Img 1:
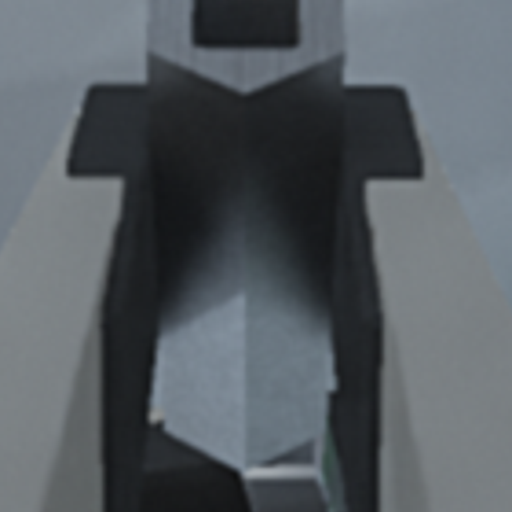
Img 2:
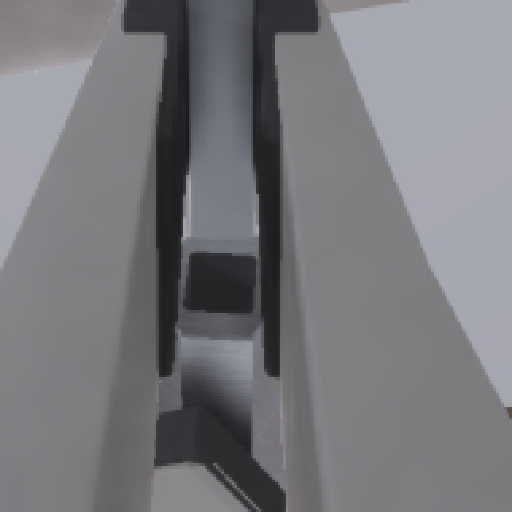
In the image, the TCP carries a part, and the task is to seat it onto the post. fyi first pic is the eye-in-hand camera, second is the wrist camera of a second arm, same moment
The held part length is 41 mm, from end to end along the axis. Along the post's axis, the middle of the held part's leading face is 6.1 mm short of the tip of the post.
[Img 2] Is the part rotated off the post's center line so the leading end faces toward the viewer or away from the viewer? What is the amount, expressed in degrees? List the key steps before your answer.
Leading end at x=220, y=282
20 mm back along its center line: x=222, y=401
If it were straight, that would be at x=221, y=430
The difference has a component of 26.7 px away from the viewer
At about 7.89 px/mm, that's 26.7 / 7.89 = 3.4 mm
Its tail end leans asin(3.4 / 20) = 10° that way, so its leading end points toward the viewer
Final answer: 10° toward
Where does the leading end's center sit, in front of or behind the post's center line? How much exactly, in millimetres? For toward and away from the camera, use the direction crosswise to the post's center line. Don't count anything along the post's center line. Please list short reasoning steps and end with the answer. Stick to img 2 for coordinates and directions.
Img 2: leading end at x=220, y=282, post at x=221, y=219
Img 1: leading end at x=245, y=393, post at x=282, y=436
Let g be the gap along the axis, d the offset away from img 2's camera, and s the offset to the right in img 2
s ≈ -0.1 mm
In img 2 it looks 5.8 mm out along the axis: 0.75 g - 0.66 d = 5.8
In img 1 it looks -1.9 mm across the axis (right is positive): 0.95 d + 0.31 s = -1.9
Solving: g = 6.0 mm, d = -2.0 mm
Final answer: 2.0 mm in front
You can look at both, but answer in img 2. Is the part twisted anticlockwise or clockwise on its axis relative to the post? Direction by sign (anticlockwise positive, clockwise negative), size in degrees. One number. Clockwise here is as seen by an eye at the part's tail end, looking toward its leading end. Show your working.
Across its leading end, its midline runs from x=153, y=278 to x=288, y=286
Matched to the post, that would run from x=153, y=282 to x=288, y=282
So it's rolled about 4° anticlockwise
Final answer: +4
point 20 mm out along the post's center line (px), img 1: x=239, y=279
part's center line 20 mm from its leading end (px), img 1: x=245, y=227
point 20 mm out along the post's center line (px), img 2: x=221, y=372
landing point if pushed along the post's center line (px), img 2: x=220, y=233
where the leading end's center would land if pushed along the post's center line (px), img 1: x=258, y=438
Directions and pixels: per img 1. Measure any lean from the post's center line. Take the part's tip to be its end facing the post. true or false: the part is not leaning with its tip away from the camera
false
